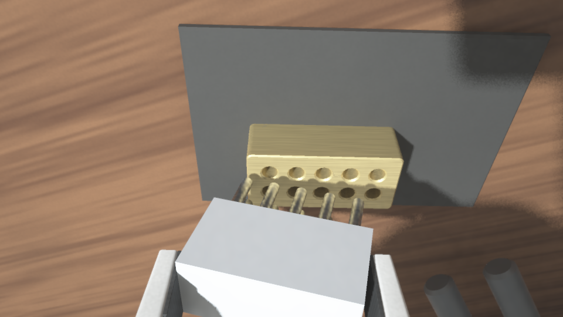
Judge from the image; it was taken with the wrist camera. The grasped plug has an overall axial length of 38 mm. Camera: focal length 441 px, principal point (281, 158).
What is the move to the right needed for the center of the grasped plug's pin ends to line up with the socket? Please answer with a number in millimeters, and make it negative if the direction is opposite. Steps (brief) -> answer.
Leading end at (300, 202), socket at (322, 184)
Gap along the axis ≈ 8.0 mm
Pushed straight in, it lands at (300, 183)
Its miss has a component of 22.2 px to the left
Scale that way ≈ 3.32 px/mm
Offset = 22.2 / 3.32 = 6.7 mm
Answer: 6.7

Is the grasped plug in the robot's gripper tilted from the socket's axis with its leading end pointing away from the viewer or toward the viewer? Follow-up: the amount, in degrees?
9° away

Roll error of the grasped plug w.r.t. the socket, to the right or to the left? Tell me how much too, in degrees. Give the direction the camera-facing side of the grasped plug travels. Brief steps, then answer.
Across its leading end, its midline runs from (243, 191) to (361, 214)
Matched to the socket, that would run from (243, 191) to (361, 214)
So it's rolled about 0°
Answer: 0°

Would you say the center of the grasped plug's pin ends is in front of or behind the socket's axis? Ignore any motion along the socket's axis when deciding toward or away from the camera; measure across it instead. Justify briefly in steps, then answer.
Leading end at (300, 202), socket at (322, 184)
Gap along the axis ≈ 8.0 mm
Pushed straight in, it lands at (300, 183)
Its miss has a component of 2.1 px toward the viewer
Scale that way ≈ 2.36 px/mm
Offset = 2.1 / 2.36 = 0.9 mm
Answer: in front

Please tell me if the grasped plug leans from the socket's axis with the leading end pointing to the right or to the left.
right

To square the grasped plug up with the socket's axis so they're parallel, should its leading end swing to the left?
yes

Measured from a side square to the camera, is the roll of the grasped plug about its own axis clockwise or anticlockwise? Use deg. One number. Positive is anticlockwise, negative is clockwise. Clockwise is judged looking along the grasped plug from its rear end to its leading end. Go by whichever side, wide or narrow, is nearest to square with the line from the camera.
11

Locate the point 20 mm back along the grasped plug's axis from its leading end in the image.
(284, 252)

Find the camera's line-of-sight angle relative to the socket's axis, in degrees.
45

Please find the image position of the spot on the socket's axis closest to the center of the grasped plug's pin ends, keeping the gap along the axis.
(324, 203)

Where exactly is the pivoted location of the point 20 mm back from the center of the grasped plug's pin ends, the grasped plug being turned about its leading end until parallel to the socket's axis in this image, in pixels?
(302, 260)
